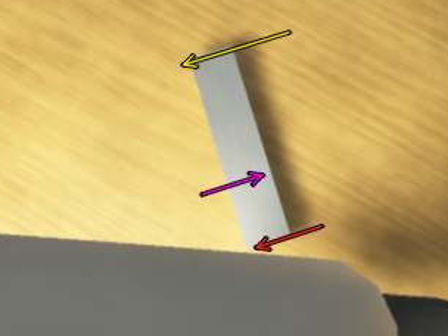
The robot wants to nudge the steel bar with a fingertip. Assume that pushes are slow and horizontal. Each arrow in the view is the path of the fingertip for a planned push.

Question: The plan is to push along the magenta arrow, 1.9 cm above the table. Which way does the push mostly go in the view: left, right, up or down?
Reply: right

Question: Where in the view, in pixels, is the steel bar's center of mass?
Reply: (240, 148)

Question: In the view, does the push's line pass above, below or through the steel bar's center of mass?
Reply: Below it

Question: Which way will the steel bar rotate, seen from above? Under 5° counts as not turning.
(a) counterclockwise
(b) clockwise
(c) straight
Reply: a
